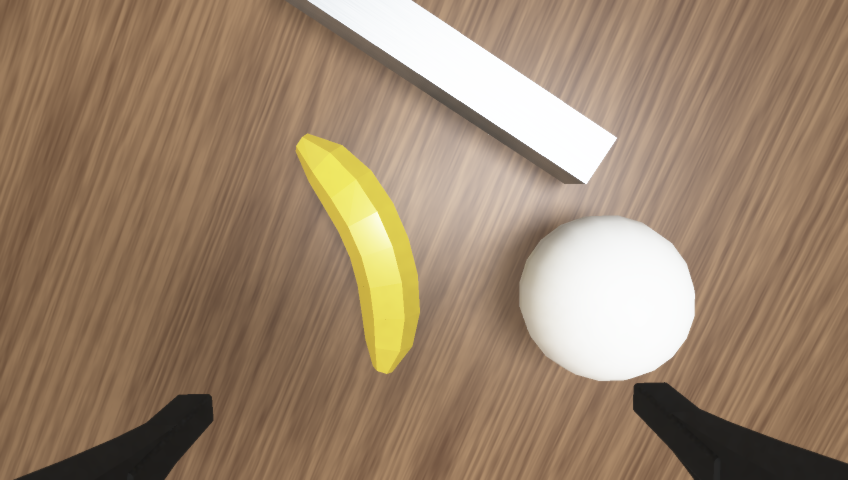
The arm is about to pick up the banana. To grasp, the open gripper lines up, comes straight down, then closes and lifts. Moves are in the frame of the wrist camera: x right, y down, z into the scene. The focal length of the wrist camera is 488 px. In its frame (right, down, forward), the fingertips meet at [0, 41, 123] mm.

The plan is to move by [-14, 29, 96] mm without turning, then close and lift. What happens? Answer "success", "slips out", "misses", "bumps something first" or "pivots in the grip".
misses

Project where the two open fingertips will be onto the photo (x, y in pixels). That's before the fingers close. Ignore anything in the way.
[274, 399] and [510, 393]

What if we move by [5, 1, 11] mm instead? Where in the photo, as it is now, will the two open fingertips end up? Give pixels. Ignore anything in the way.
[251, 396] and [634, 386]

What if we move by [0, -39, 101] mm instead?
[308, 246] and [538, 240]

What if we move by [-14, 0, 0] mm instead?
[158, 407] and [577, 397]

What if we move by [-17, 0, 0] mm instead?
[144, 407] and [564, 397]

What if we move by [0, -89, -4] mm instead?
[207, 49] and [638, 41]

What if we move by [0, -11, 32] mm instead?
[257, 339] and [589, 331]
